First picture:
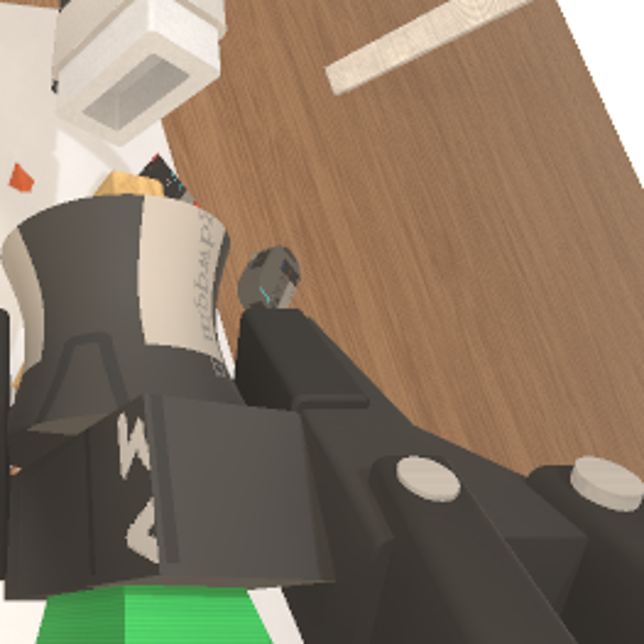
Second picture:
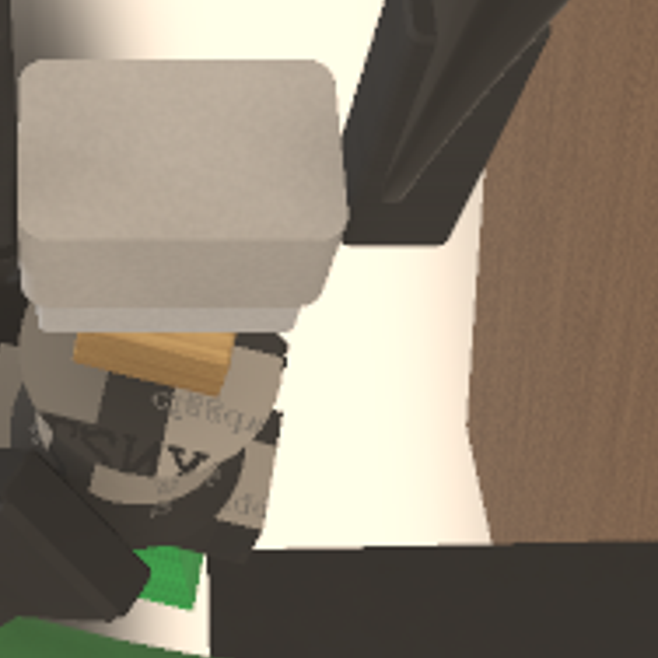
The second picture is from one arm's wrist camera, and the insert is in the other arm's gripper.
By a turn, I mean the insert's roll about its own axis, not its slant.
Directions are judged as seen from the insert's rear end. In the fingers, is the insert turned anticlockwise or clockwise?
clockwise

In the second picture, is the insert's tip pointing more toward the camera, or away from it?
toward

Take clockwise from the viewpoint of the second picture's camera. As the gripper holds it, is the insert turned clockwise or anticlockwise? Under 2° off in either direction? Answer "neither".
anticlockwise
